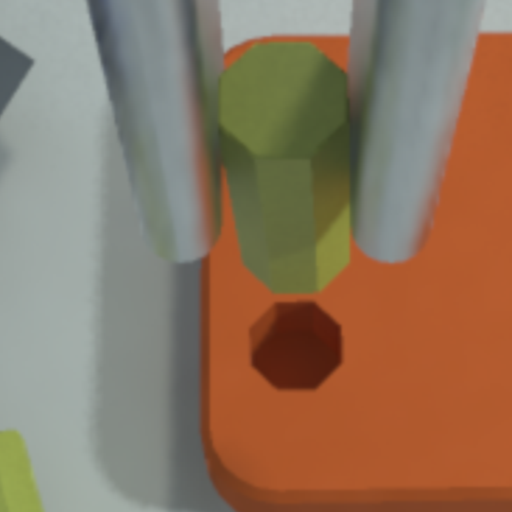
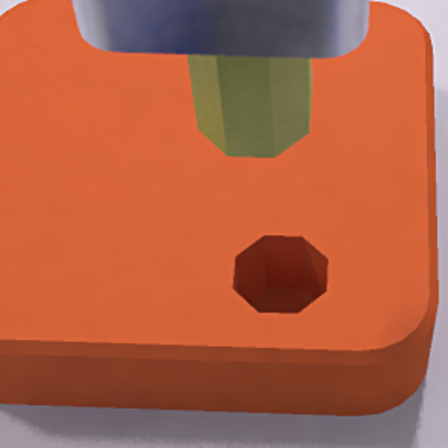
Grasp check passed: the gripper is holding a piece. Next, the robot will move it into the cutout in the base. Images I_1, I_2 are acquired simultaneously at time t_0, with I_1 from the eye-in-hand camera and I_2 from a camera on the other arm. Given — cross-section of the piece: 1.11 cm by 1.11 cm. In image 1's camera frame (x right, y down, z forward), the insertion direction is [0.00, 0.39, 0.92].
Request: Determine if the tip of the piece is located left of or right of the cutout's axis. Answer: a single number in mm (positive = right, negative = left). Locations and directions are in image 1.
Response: -0.2
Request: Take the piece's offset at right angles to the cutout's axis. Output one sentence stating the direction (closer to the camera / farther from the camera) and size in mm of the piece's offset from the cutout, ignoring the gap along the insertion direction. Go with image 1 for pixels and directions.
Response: The piece is 1.8 mm farther from the camera.
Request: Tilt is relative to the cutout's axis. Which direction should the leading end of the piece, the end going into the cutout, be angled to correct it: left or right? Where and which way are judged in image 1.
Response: left
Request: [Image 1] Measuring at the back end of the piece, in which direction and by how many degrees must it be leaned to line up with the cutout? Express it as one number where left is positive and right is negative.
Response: -2°
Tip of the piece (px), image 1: [296, 244]
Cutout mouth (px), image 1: [295, 345]
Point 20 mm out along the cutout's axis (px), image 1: [296, 286]
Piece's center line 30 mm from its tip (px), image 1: [283, 108]
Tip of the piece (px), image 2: [255, 114]
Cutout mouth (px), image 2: [280, 273]
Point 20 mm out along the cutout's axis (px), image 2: [275, 164]
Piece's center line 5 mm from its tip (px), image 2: [252, 80]
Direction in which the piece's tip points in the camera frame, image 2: [0.03, 0.47, 0.88]
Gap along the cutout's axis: 27.5 mm
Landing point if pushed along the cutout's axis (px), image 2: [266, 273]
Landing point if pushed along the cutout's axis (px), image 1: [294, 331]
